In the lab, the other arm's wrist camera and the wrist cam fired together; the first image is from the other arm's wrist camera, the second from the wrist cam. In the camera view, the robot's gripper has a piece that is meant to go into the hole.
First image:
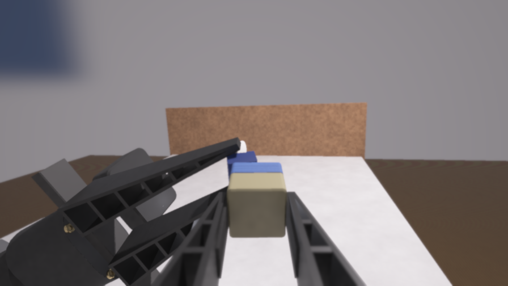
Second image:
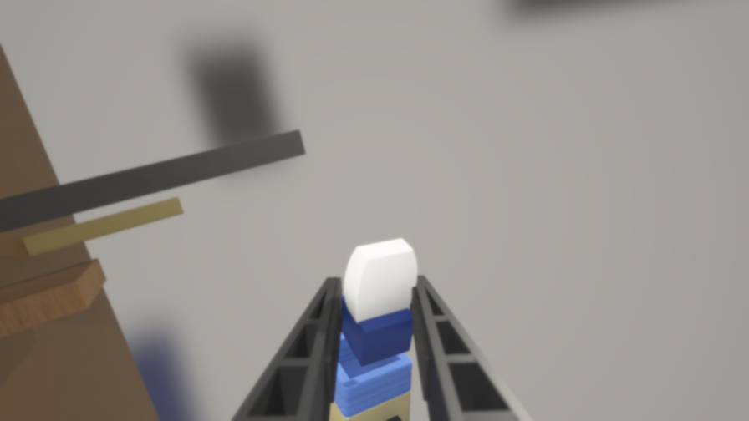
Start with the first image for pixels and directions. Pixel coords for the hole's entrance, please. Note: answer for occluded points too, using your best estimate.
[256, 183]
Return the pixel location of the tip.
[243, 175]
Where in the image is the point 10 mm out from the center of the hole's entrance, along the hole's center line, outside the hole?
[256, 173]
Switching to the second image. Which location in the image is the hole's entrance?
[362, 351]
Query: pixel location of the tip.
[373, 340]
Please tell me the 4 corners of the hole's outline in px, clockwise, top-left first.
[327, 344], [373, 328], [400, 359], [349, 378]
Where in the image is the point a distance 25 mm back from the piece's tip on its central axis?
[383, 265]
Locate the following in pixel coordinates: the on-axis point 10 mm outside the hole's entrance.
[362, 323]
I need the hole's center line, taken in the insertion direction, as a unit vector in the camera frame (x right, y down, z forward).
[0.00, 0.94, 0.34]
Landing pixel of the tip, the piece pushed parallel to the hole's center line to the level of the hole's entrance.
[373, 365]
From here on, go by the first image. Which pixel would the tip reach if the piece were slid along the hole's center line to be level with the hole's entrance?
[242, 183]
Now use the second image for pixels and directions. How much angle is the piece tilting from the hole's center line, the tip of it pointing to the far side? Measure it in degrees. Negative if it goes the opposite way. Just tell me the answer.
7
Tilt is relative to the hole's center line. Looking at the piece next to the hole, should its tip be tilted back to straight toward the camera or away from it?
Its tip should be tilted back toward the camera.
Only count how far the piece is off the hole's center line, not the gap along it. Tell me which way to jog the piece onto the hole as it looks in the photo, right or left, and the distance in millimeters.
Left, 3 millimeters
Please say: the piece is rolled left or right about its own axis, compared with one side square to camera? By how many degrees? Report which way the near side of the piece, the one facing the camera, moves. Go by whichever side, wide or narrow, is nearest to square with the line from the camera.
Right, 32°
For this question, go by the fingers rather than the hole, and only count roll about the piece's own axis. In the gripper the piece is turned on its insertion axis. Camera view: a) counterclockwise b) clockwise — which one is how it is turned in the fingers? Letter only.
a
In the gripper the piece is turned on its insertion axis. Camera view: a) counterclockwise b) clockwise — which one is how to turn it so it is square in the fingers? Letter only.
b
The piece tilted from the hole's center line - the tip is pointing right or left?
Left
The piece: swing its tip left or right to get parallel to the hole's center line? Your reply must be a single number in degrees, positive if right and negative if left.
5
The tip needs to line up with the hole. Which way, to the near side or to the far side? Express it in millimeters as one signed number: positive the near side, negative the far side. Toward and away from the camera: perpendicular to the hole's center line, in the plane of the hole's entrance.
-6
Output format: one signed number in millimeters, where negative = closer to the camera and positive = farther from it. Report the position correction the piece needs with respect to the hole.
6
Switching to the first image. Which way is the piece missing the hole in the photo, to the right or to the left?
It's missing it to the left.
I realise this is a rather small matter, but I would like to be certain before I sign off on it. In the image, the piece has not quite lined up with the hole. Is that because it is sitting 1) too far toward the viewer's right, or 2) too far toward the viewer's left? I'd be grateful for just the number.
2
